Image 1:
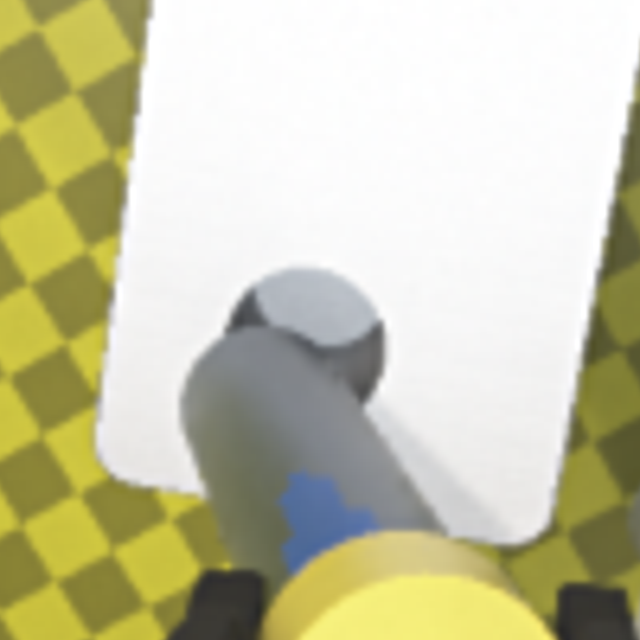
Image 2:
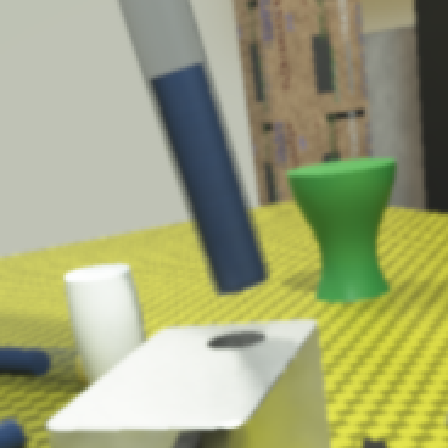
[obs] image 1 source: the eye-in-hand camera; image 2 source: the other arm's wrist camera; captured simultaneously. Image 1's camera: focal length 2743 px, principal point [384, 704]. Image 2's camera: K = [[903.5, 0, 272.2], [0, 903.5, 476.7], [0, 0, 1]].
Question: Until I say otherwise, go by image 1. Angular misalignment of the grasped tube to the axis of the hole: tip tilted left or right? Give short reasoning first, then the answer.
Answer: Tip at [261, 405]
50 mm back along its center line: [325, 531]
If it were straight, that would be at [222, 538]
The difference has a component of 103.2 px right
At about 12.55 px/mm, that's 103.2 / 12.55 = 8.2 mm
Its tail end leans asin(8.2 / 50) = 9° that way, so its tip points left
Answer: Left
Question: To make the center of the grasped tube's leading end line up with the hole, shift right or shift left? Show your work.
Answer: Tip at [261, 405], hole at [305, 348]
Gap along the axis ≈ 13.9 mm
Pushed straight in, it lands at [270, 377]
Its miss has a component of 35.8 px left
Scale that way ≈ 9.85 px/mm
Offset = 35.8 / 9.85 = 3.6 mm
Answer: Right
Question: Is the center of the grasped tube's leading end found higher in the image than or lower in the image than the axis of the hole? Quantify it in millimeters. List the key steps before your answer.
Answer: Tip at [261, 405], hole at [305, 348]
Gap along the axis ≈ 13.9 mm
Pushed straight in, it lands at [270, 377]
Its miss has a component of 28.9 px down in the image
Scale that way ≈ 9.74 px/mm
Offset = 28.9 / 9.74 = 3.0 mm
Answer: 3.0 mm lower
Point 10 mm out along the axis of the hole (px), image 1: [300, 367]
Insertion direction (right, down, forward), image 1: [0.02, -0.31, 0.95]
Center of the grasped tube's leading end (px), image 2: [243, 285]
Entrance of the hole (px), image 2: [235, 340]
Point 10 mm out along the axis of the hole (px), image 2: [230, 304]
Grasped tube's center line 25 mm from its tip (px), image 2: [214, 192]
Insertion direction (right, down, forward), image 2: [0.13, 0.90, 0.41]
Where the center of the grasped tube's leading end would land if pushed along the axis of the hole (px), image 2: [250, 335]
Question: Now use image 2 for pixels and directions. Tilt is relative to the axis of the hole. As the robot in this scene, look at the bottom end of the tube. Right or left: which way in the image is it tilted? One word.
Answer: right
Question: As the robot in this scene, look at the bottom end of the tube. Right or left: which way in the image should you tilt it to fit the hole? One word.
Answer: left
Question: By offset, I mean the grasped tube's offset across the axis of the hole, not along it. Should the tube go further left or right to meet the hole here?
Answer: left
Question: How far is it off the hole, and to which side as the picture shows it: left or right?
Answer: 4.0 mm to the right
